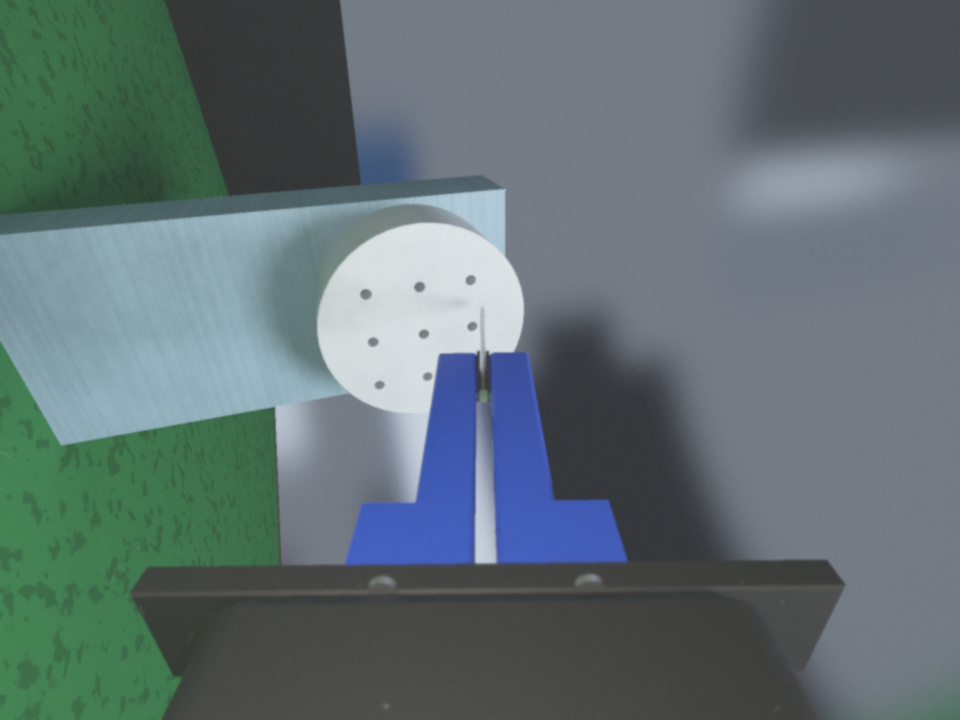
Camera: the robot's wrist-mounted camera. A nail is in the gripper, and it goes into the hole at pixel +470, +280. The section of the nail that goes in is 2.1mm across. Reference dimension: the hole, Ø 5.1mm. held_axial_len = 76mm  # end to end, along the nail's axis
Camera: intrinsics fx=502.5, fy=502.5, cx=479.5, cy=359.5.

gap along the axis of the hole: 5.2 mm
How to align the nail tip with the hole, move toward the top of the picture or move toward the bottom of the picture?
up
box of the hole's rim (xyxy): [465, 274, 476, 285]
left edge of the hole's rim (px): [465, 280]
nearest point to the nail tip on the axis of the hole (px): [474, 284]
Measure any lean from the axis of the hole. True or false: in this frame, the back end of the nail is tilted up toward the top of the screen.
True
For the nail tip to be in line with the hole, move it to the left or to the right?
left
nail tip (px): [482, 306]
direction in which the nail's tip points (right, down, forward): [0.00, -0.47, 0.88]
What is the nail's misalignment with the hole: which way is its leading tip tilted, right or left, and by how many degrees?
Right, 17 degrees
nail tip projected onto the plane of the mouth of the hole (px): [479, 302]
